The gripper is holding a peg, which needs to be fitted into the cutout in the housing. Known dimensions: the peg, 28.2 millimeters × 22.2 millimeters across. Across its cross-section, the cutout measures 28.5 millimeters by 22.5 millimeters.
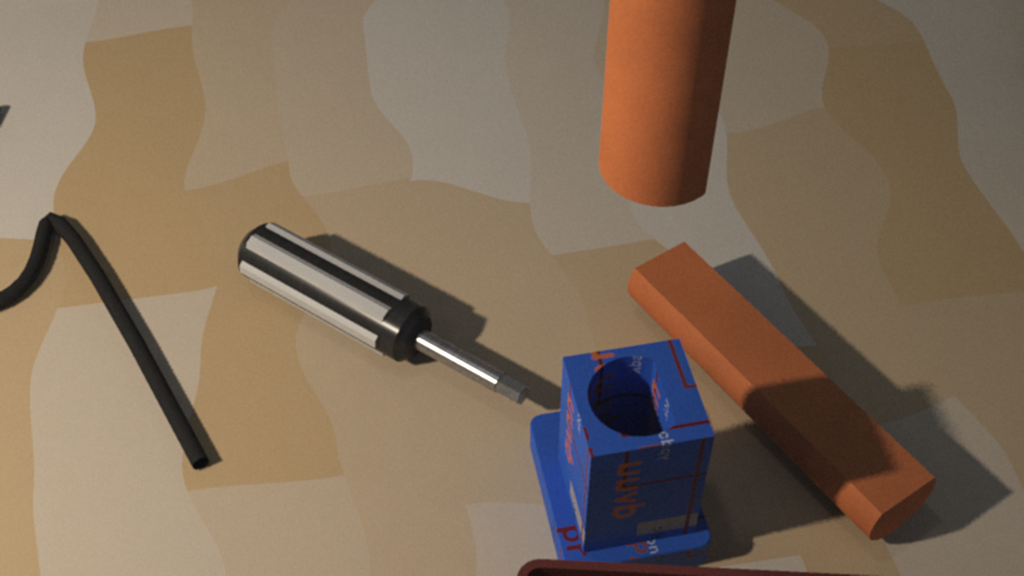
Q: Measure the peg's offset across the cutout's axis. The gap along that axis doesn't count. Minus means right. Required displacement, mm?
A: -2 mm

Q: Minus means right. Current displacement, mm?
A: 2 mm

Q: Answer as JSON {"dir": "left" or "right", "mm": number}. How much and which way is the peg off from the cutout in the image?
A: {"dir": "left", "mm": 2}

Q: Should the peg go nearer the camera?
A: Yes

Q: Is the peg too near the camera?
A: No

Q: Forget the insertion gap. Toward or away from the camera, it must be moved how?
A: Toward the camera
